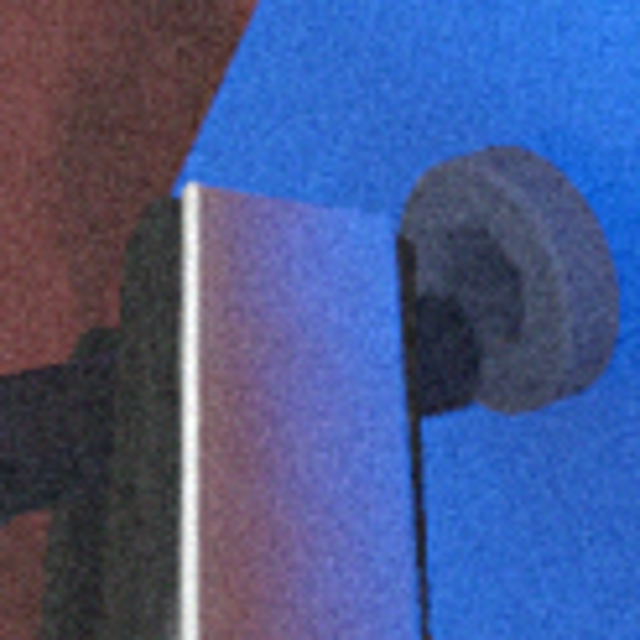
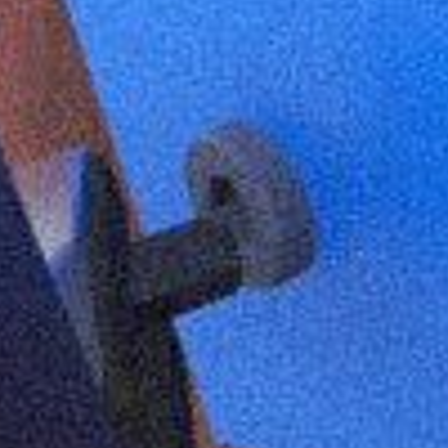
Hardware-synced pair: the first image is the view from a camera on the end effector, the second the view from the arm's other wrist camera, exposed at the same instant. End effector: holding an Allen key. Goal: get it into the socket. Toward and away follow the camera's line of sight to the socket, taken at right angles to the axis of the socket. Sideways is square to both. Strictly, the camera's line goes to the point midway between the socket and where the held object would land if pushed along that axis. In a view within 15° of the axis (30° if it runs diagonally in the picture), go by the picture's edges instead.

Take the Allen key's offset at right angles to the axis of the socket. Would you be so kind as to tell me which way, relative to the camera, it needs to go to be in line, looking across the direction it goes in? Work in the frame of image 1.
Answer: Toward the camera
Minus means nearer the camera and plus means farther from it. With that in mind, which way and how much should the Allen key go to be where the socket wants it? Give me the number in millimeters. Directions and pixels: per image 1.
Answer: -1 mm
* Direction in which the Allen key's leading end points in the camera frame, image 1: [0.82, -0.01, 0.58]
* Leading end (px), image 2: (226, 251)
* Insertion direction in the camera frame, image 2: [0.85, -0.29, 0.45]
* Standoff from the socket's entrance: 2 mm
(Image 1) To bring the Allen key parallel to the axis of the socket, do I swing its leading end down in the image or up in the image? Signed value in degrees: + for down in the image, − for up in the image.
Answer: -6
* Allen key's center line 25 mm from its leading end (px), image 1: (41, 437)
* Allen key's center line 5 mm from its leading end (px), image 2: (172, 271)
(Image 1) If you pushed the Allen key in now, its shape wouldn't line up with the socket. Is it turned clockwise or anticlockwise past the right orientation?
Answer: It's turned clockwise past it.
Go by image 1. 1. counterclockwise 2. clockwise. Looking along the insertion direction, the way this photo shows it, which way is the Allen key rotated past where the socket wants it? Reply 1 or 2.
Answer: 2
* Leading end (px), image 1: (448, 348)
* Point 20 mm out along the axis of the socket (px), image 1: (171, 394)
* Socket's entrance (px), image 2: (228, 214)
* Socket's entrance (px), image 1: (476, 288)
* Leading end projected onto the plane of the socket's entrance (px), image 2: (247, 241)
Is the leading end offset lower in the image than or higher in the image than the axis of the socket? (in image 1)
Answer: Lower
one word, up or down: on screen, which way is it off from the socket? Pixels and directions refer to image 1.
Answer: down
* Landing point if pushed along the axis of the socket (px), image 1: (478, 337)
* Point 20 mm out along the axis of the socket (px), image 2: (23, 313)
